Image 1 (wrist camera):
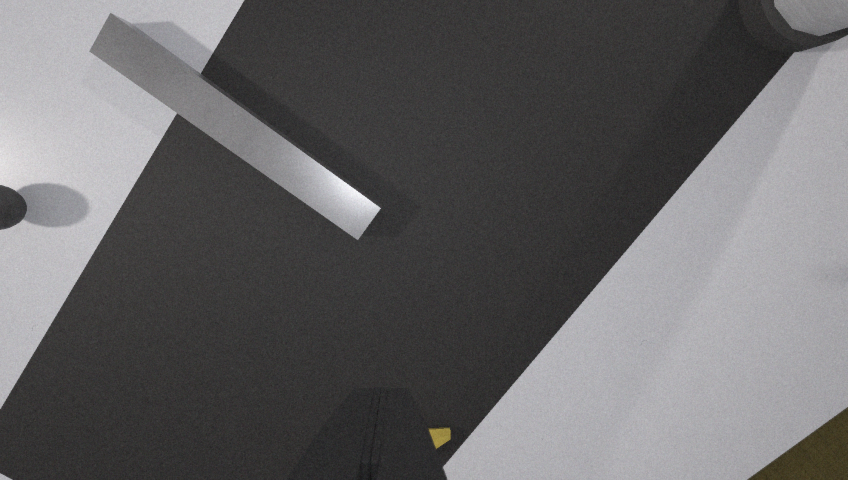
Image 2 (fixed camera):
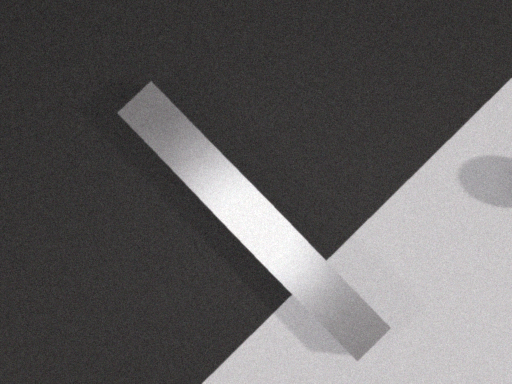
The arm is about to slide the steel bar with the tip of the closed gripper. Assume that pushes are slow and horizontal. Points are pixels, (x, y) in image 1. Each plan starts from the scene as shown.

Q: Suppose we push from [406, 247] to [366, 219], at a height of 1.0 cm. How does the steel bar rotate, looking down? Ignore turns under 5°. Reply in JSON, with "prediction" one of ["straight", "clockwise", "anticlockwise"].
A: {"prediction": "straight"}

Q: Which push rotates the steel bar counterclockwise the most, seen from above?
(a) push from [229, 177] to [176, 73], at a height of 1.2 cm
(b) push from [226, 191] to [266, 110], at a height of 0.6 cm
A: (b)

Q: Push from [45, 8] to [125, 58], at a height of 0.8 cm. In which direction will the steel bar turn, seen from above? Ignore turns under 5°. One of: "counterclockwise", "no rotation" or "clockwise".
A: no rotation
